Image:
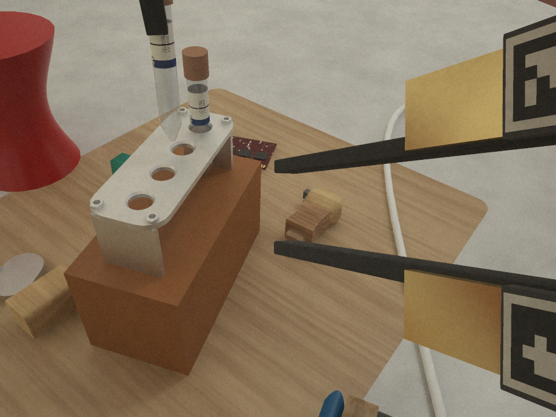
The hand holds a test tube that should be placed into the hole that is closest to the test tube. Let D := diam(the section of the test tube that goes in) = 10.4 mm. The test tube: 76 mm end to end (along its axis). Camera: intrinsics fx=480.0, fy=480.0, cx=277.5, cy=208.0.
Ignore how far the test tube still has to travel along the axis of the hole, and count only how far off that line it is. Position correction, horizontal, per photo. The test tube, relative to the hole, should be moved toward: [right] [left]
Right

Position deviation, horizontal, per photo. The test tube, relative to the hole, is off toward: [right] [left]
Left

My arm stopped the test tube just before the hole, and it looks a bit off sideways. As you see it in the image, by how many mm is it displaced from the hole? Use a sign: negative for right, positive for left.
+4.6 mm

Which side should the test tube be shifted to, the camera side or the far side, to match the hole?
The far side, 2.9 mm.

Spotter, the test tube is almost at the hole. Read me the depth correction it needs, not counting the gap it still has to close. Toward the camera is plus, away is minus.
-2.9 mm

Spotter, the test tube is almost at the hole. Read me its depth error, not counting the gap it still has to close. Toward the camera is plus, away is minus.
+2.9 mm

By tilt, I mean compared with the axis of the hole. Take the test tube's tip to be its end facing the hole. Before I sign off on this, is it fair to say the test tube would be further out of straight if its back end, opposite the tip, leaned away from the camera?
Yes

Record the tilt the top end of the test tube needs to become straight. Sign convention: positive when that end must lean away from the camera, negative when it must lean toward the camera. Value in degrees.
-8°
